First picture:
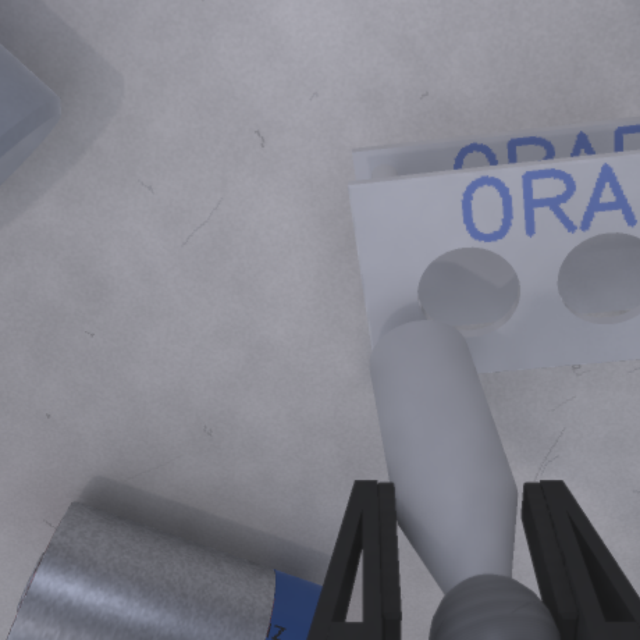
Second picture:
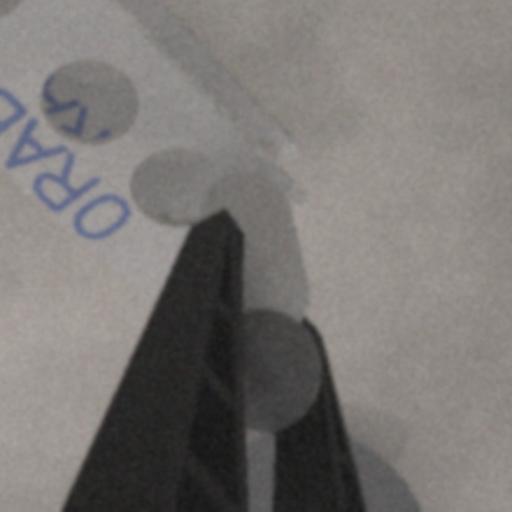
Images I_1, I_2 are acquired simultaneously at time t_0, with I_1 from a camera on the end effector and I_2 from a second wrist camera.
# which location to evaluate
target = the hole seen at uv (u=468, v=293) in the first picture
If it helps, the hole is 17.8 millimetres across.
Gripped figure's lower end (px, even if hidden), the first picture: x=418, y=357
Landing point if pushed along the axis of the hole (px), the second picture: x=244, y=197
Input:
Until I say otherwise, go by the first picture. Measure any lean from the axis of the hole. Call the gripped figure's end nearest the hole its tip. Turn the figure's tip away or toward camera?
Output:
away
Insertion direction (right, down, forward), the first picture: [0.03, -0.33, 0.94]
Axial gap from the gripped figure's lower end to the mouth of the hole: 0.54 cm
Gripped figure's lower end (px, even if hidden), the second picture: x=244, y=215
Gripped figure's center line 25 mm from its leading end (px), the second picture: x=253, y=284
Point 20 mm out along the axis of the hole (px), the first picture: x=482, y=363
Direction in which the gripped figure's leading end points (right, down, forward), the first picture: [-0.12, -0.46, 0.88]
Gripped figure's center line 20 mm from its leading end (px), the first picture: x=443, y=453
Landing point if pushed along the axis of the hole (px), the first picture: x=417, y=339
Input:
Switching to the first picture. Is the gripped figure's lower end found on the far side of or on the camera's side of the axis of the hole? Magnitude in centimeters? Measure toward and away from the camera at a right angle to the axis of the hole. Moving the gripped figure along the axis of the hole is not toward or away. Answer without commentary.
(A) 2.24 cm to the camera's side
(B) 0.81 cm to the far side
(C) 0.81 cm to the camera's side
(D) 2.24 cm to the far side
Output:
B
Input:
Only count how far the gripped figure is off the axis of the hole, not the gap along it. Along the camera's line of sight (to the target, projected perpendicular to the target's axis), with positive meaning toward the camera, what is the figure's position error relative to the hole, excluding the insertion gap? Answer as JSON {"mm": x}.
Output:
{"mm": -8.1}
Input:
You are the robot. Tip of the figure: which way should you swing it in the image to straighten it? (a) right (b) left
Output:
a
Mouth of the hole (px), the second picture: x=177, y=188
